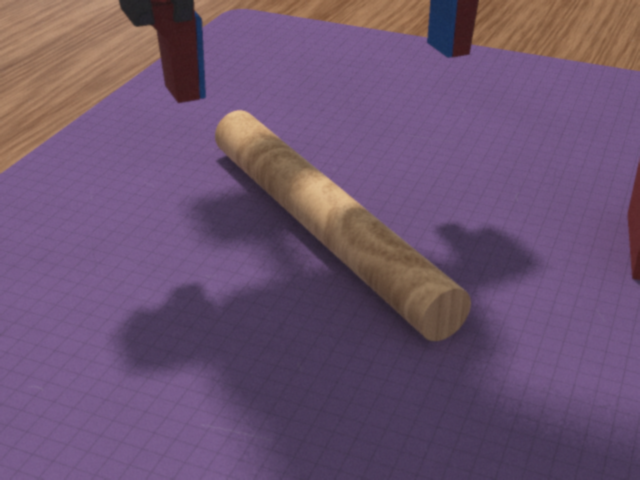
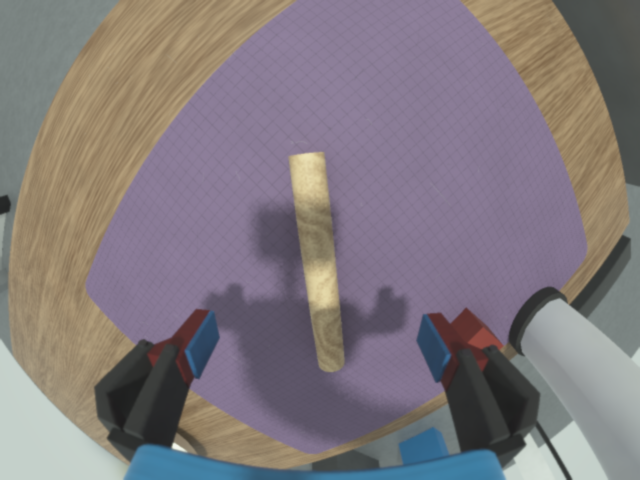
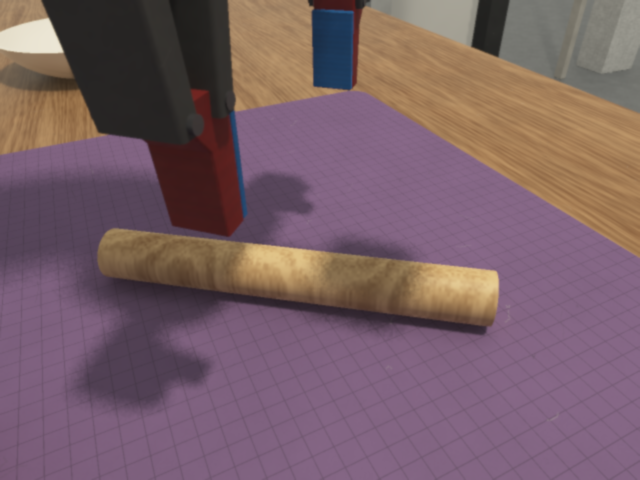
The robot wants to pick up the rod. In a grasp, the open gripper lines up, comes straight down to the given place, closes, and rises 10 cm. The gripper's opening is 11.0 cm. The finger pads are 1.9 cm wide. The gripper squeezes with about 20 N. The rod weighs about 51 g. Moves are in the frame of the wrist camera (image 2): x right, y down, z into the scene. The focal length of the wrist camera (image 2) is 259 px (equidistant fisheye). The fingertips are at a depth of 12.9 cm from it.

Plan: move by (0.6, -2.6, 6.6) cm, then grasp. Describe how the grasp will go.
It's held firmly, and lifts cleanly.

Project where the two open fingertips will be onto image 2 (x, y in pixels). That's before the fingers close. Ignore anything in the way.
(255, 265) and (397, 267)

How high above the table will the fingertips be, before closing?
1.0 cm
